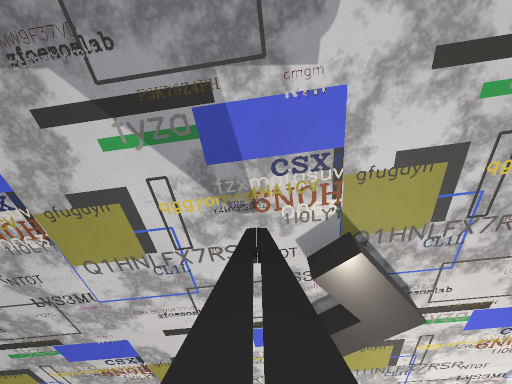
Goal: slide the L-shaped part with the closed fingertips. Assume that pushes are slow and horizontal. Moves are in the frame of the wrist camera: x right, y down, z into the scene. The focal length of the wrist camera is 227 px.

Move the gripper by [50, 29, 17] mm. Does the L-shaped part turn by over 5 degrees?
Yes
